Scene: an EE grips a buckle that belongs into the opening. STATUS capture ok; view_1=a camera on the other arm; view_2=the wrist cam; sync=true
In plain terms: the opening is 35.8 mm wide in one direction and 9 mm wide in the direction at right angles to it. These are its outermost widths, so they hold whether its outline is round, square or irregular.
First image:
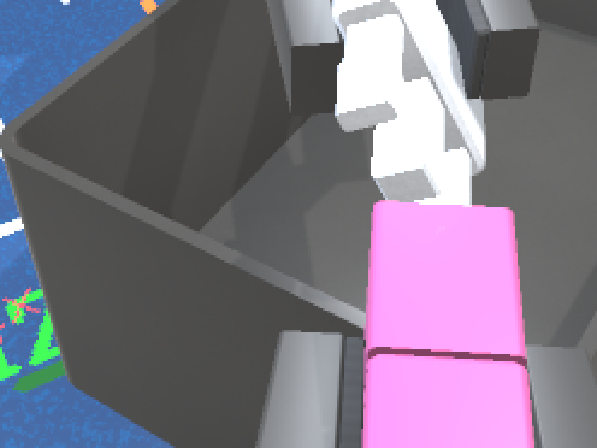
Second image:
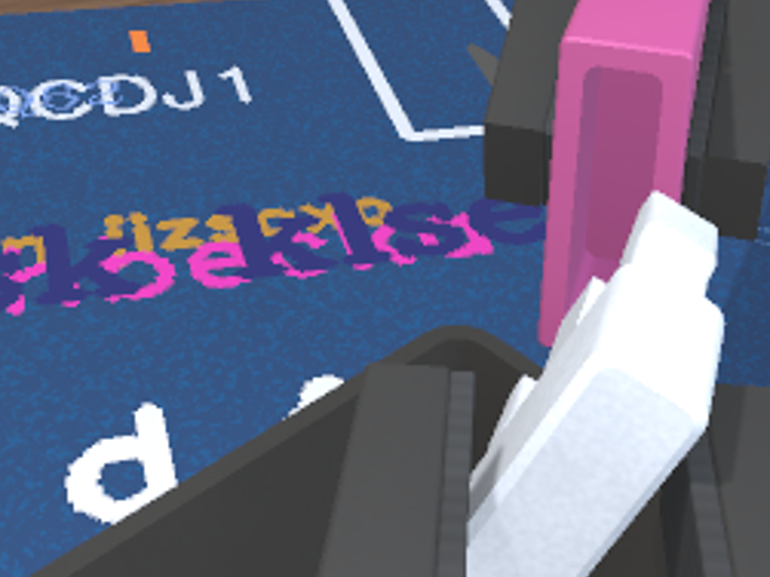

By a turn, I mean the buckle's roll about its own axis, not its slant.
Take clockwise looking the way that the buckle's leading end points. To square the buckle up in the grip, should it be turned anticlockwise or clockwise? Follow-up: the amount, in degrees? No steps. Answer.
Anticlockwise, 25 deg
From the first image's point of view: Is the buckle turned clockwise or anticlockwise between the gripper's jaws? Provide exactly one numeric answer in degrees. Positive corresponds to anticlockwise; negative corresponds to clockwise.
25
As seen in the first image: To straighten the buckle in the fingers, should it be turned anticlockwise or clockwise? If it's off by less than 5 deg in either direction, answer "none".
Clockwise
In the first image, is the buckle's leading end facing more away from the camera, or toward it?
Toward
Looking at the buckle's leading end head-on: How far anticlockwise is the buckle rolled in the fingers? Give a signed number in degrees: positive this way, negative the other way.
25
